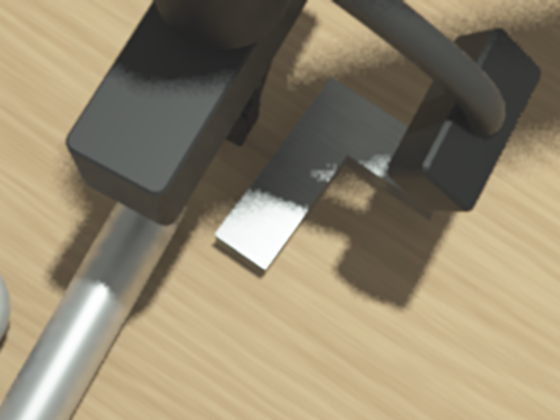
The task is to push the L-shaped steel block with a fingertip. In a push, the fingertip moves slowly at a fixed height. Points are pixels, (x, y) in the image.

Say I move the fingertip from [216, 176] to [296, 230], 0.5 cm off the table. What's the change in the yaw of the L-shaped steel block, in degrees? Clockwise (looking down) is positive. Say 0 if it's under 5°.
-32
